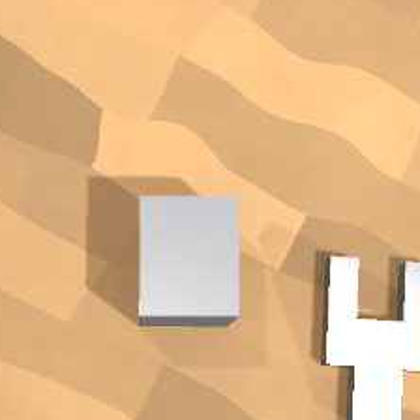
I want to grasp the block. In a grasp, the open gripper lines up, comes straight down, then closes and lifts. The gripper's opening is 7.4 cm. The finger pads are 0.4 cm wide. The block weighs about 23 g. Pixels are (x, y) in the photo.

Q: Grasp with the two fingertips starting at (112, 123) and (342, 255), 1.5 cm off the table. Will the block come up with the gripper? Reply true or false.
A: false
